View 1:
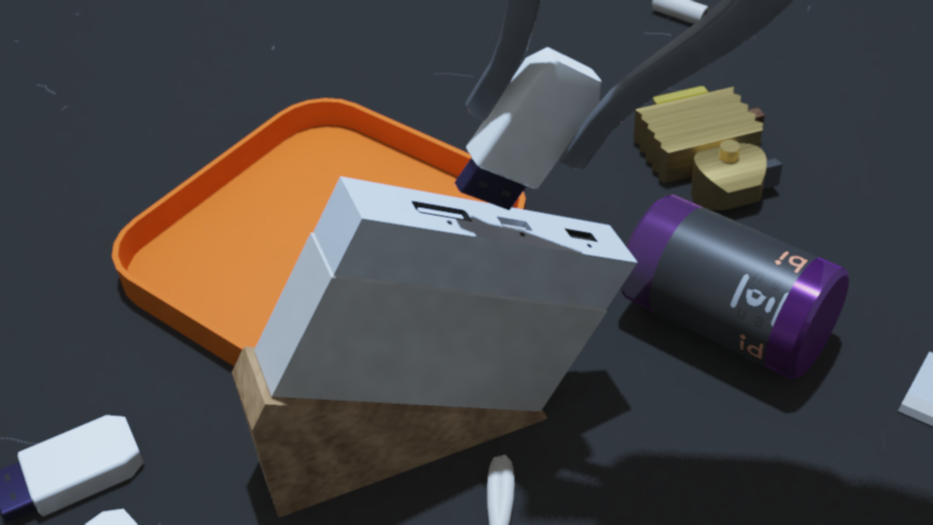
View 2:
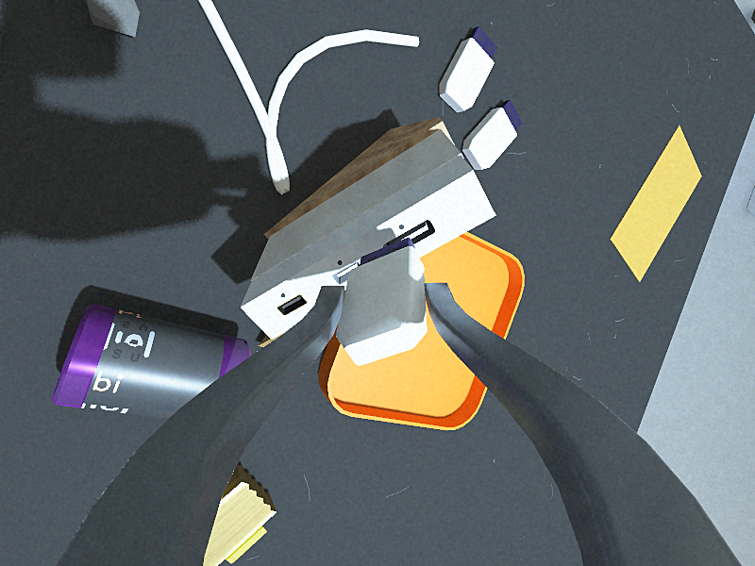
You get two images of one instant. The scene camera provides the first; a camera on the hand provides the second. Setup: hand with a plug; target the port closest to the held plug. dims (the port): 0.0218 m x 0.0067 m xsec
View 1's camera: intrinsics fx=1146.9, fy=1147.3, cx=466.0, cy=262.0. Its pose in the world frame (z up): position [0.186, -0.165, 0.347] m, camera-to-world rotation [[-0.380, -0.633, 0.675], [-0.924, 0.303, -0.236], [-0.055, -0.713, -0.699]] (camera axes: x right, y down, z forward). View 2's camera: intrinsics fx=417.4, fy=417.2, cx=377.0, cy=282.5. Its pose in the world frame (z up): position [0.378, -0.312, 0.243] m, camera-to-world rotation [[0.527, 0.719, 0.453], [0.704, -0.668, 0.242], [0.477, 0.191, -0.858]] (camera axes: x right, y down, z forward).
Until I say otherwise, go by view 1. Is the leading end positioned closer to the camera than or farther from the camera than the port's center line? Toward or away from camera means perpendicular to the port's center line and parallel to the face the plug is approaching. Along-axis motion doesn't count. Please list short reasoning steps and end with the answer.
View 1: leading end at [482, 196], port at [442, 211]
View 2: leading end at [387, 253], port at [409, 238]
Let g be the gap along the axis, d the offset away from view 1's camera, and s the offset to the right in view 1
s ≈ 9.0 mm
In view 1 it looks 10.2 mm out along the axis: 0.9 g + 0.45 d - 0.01 s = 10.2
In view 2 it looks 3.4 mm out along the axis: 0.43 g + 0.84 d - 0.32 s = 3.4
Solving: g = 10.3 mm, d = 2.2 mm
Final answer: farther
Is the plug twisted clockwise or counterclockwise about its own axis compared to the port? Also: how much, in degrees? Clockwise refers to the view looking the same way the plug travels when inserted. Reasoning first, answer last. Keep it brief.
Across its leading end, its midline runs from [456, 187] to [507, 206]
Matched to the port, that would run from [456, 188] to [506, 204]
So it's rolled about 4° clockwise
Final answer: clockwise, 4 degrees
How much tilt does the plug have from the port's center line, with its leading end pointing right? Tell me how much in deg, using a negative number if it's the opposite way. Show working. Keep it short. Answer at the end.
Leading end at [482, 196]
50 mm back along its center line: [570, 69]
If it were straight, that would be at [556, 64]
The difference has a component of 15.3 px right
At about 3.32 px/mm, that's 15.3 / 3.32 = 4.6 mm
Its rear end leans asin(4.6 / 50) = 5° that way, so its leading end points left
Final answer: -5
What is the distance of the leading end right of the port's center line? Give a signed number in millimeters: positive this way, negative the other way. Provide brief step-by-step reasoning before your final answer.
Leading end at [482, 196], port at [442, 211]
Gap along the axis ≈ 10.4 mm
Pushed straight in, it lands at [467, 222]
Its miss has a component of 27.9 px right
Scale that way ≈ 3.09 px/mm
Offset = 27.9 / 3.09 = 9.0 mm
Final answer: 9.0
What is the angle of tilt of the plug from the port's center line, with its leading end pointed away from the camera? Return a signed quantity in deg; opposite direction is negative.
-5
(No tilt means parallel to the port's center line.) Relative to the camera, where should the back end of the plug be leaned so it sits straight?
Toward the camera
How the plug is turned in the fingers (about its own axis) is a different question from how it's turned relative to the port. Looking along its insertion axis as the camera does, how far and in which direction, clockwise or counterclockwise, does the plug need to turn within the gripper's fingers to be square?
It needs to turn 26° clockwise in the fingers.
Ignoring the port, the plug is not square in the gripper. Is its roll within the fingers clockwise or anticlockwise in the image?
Anticlockwise
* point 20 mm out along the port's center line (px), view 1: [469, 161]
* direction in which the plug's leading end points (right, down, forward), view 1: [-0.53, 0.75, 0.39]
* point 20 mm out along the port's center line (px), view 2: [414, 261]
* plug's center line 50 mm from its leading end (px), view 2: [379, 343]
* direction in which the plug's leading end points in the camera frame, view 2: [0.06, -0.57, 0.82]
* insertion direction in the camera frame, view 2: [-0.04, -0.51, 0.86]
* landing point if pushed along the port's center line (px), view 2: [386, 241]
